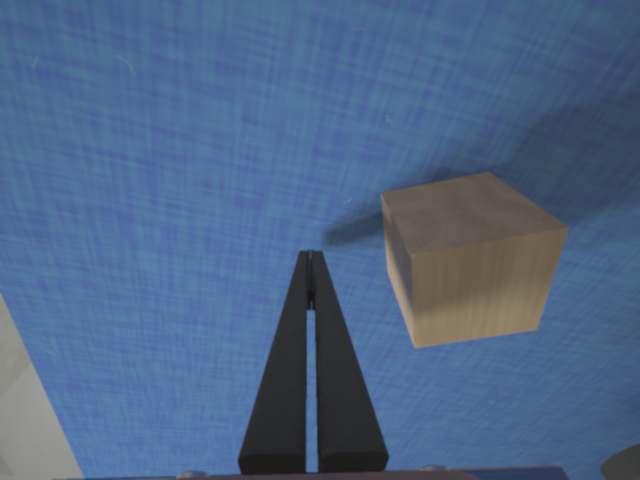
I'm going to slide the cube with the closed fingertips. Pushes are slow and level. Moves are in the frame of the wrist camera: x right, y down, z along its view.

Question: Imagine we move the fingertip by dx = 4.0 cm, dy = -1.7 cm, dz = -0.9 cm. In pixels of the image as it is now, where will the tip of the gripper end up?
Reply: (417, 215)

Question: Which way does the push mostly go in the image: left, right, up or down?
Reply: right

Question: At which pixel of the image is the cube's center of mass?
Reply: (453, 256)

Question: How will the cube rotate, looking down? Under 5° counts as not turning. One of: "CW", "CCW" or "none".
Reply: CW
